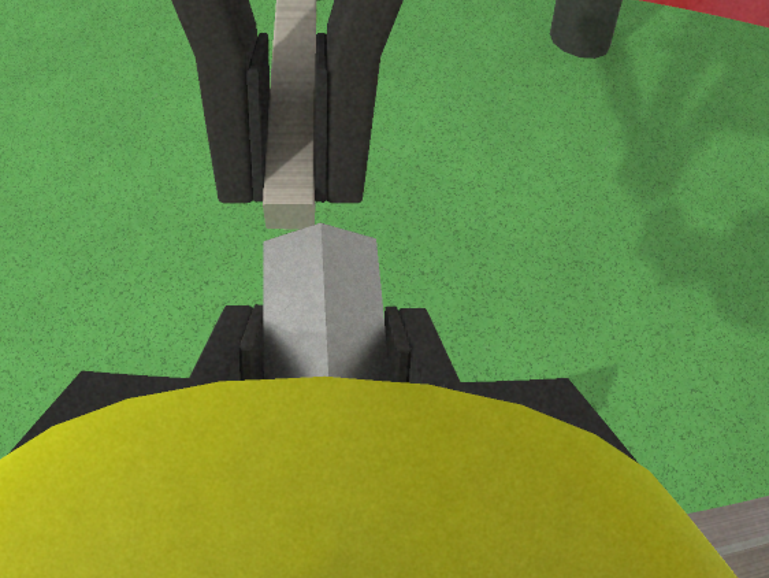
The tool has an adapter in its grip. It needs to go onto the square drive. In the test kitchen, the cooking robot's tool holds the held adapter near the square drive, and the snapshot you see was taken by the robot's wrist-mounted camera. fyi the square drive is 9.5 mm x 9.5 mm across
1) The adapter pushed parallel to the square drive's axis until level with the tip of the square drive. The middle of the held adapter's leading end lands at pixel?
(319, 218)
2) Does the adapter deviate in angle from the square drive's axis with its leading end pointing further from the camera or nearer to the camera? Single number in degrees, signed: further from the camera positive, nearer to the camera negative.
+3
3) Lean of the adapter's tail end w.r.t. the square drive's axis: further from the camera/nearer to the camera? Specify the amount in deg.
Nearer, 3 deg
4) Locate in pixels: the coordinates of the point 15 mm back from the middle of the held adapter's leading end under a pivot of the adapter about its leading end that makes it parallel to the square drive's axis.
(319, 333)
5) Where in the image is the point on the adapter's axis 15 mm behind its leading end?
(323, 331)
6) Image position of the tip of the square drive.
(289, 217)
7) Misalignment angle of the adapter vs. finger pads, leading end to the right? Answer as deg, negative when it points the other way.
-3
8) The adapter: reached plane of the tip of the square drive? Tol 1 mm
No
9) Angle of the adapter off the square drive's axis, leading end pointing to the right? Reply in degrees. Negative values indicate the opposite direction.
-2
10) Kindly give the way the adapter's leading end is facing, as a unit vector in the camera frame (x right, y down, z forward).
[-0.05, -0.84, 0.55]
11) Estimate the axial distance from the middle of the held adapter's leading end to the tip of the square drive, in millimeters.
7.6 mm
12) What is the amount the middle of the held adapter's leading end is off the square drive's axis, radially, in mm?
5.6 mm
